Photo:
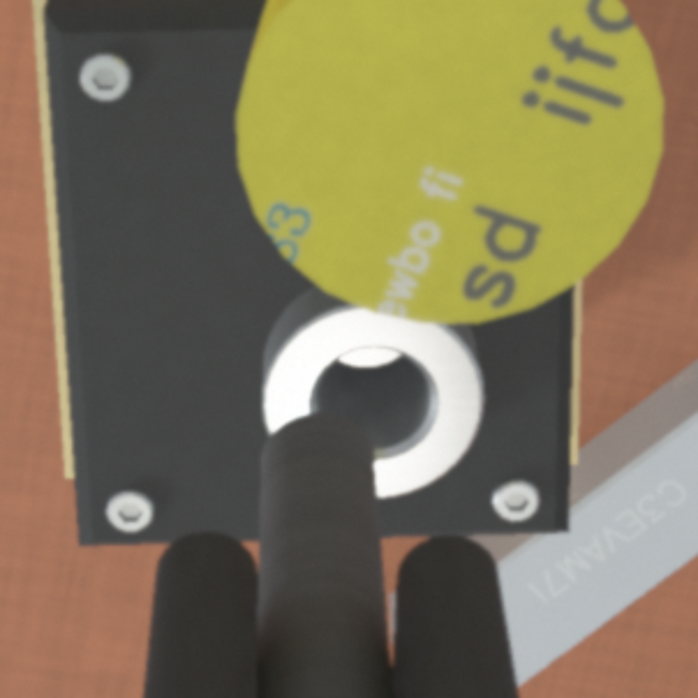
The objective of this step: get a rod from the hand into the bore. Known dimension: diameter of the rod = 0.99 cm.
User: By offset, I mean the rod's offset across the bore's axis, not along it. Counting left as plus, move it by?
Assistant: -5 mm

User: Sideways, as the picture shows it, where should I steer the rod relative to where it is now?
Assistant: Further right

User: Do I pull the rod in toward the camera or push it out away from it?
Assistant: Pull it in toward the camera, 1 mm.
